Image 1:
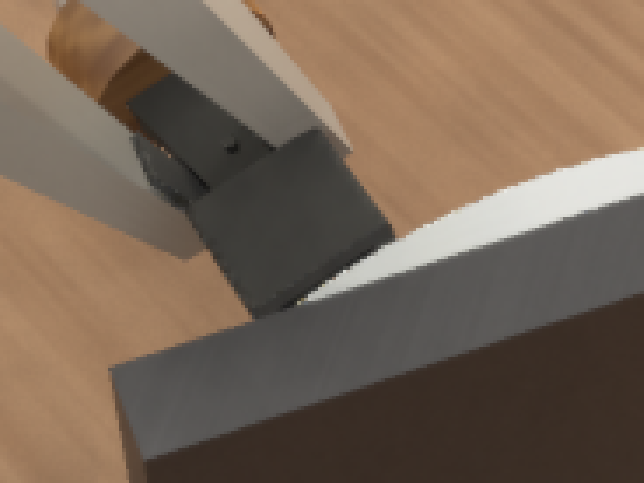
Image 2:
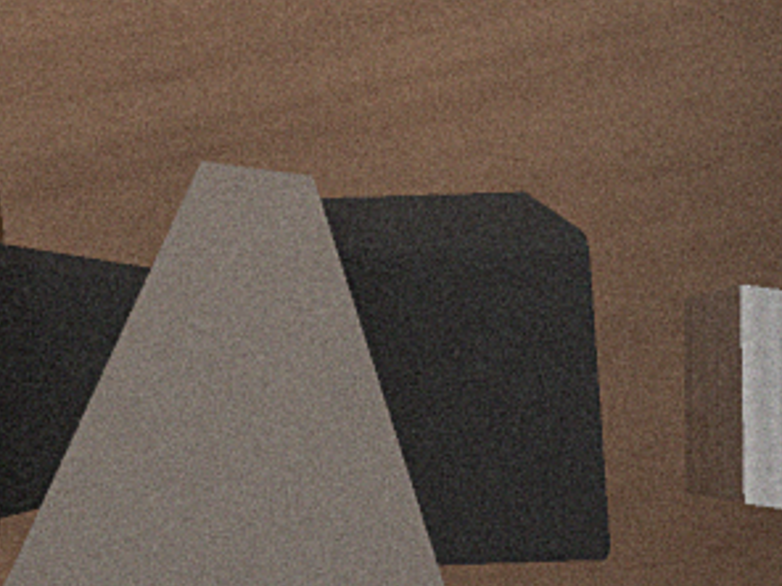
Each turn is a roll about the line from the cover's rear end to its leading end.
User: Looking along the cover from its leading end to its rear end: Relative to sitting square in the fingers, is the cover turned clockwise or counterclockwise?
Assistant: Clockwise
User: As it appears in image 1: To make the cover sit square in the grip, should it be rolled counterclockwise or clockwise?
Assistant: Counterclockwise
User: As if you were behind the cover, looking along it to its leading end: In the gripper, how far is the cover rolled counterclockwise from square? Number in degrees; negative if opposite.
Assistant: 14.1
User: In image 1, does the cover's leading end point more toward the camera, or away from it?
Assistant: Toward
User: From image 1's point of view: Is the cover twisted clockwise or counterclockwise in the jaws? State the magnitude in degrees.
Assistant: Clockwise, 14.1 degrees
